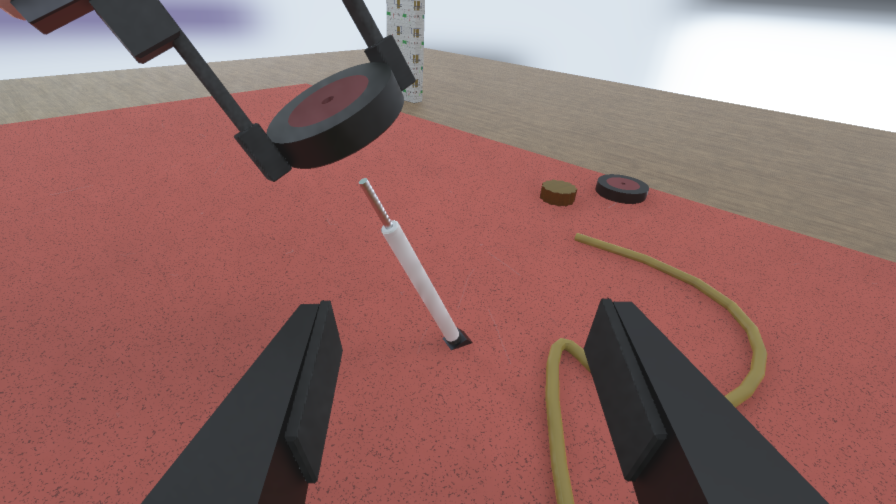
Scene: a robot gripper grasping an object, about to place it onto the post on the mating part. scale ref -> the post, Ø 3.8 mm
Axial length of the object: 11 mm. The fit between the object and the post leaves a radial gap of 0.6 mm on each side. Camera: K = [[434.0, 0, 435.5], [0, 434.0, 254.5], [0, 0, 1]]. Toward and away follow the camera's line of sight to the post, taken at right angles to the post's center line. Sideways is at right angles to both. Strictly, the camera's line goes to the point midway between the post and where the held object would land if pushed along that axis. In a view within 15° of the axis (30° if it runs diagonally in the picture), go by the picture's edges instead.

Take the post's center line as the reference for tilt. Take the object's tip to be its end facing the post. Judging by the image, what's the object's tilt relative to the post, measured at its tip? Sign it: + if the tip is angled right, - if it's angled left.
2°
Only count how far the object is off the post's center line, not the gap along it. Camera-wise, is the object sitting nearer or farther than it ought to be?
farther
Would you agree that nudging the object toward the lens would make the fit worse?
No
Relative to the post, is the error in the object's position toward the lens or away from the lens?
Away from the lens
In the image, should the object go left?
Yes
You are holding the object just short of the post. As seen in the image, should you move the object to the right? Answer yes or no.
No
